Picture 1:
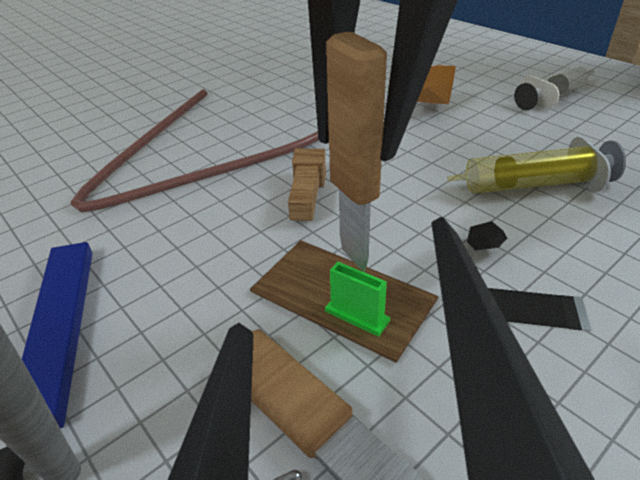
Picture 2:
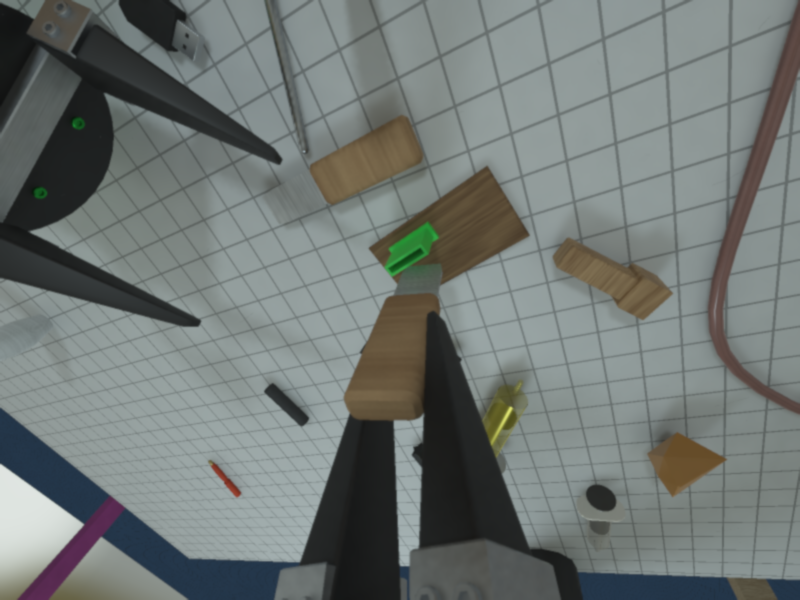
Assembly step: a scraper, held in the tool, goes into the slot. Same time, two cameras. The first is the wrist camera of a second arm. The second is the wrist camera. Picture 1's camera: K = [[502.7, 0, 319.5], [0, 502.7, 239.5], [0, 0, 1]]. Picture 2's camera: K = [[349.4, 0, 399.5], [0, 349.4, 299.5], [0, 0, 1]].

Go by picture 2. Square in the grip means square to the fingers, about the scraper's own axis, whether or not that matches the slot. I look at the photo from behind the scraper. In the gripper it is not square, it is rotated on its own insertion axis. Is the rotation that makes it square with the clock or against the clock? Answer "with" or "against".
against

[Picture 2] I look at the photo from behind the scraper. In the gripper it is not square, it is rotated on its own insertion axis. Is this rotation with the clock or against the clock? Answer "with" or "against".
with

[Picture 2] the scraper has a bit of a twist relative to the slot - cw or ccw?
cw

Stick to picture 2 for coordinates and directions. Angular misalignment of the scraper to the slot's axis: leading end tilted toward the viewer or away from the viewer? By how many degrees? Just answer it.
0°

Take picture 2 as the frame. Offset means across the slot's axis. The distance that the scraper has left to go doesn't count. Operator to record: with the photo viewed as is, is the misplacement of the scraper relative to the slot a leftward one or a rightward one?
Rightward

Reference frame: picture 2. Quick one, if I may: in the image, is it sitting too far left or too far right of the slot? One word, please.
right
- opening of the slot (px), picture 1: [357, 275]
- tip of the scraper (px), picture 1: [353, 260]
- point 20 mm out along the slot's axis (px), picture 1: [358, 240]
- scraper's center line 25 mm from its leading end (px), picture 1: [354, 215]
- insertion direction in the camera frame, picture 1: [0.04, 0.77, 0.64]
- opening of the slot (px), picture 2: [405, 260]
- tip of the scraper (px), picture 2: [424, 265]
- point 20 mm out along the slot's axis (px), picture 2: [398, 278]
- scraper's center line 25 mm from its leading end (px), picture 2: [417, 289]
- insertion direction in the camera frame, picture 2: [0.19, -0.52, 0.83]
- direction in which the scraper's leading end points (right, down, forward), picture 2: [0.19, -0.52, 0.83]
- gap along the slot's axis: 0.2 mm
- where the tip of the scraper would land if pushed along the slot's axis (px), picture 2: [424, 265]
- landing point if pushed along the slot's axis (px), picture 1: [353, 260]
